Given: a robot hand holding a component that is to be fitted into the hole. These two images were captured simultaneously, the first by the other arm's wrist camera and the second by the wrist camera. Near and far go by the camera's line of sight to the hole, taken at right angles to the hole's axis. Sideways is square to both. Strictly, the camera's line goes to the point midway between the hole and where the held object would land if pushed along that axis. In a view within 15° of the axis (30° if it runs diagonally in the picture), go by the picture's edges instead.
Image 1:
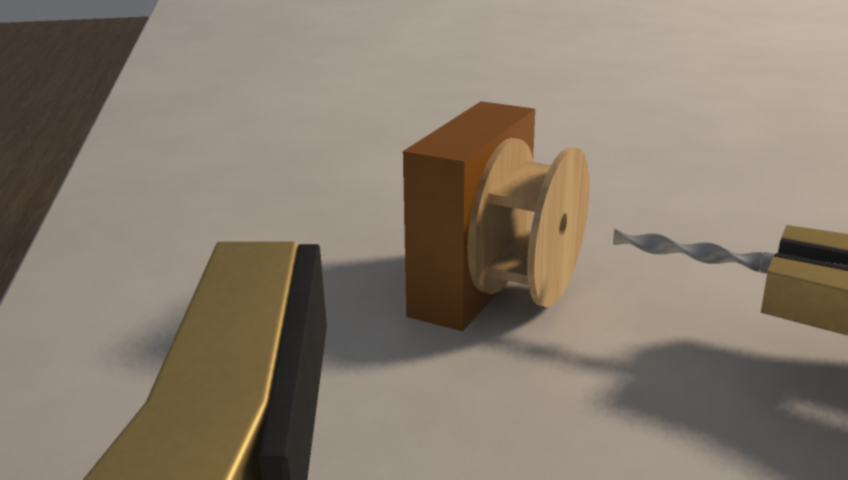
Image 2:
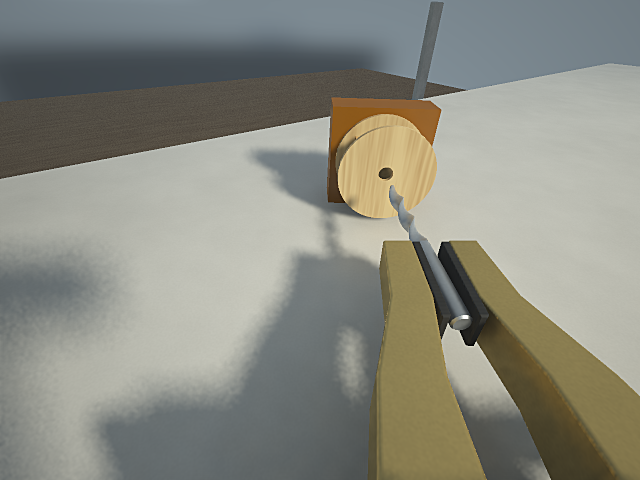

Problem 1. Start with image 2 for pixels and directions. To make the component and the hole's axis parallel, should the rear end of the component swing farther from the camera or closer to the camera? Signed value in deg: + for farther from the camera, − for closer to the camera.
-1
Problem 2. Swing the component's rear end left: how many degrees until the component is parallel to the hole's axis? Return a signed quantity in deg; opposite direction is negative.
2
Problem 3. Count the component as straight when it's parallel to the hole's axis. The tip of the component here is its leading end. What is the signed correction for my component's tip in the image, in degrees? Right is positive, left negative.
2°
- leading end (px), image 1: (614, 236)
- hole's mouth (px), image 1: (563, 224)
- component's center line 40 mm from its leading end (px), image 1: (762, 262)
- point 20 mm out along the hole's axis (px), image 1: (631, 237)
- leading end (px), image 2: (392, 190)
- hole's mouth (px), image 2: (385, 174)
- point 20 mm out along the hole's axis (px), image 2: (394, 194)
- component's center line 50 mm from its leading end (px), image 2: (432, 267)
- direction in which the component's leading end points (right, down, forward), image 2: [-0.06, -0.60, 0.80]
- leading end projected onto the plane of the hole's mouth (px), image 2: (385, 175)
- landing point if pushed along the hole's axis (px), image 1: (563, 227)
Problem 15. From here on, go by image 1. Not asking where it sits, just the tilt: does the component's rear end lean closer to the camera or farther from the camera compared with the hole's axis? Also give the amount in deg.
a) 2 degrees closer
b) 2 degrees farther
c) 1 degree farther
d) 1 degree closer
b
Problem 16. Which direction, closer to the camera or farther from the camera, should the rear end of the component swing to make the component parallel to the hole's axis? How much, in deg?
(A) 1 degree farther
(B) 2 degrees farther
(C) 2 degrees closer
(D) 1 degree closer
C
